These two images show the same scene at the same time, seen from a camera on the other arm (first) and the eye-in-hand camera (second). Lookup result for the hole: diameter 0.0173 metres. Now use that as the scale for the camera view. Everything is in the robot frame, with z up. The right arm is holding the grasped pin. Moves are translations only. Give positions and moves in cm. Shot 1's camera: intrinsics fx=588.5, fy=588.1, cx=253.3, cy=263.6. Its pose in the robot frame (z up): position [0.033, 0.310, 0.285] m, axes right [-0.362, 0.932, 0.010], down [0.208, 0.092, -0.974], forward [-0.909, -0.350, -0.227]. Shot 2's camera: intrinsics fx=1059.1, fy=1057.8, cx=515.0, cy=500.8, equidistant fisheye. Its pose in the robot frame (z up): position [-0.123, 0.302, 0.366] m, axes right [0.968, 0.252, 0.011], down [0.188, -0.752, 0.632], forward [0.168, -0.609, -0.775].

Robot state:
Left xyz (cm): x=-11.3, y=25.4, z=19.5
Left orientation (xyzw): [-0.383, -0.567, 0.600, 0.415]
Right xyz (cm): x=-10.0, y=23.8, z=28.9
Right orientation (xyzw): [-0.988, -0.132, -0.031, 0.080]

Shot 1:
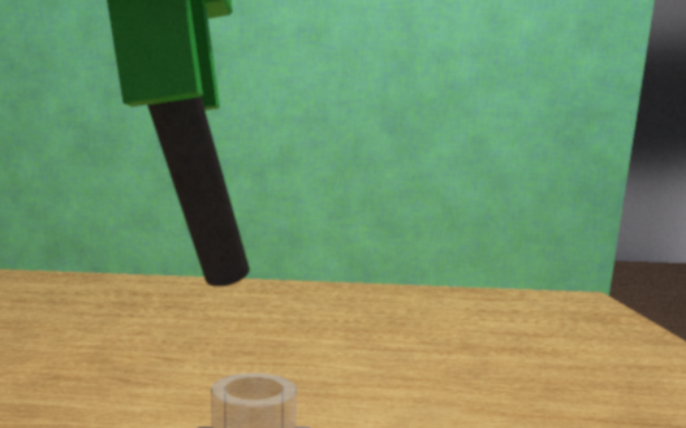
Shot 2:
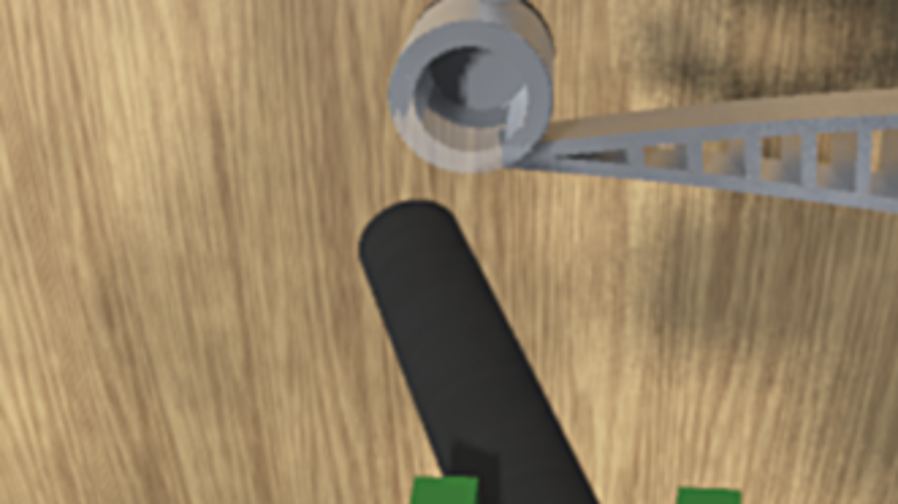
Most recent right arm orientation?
[-0.988, -0.132, -0.031, 0.080]
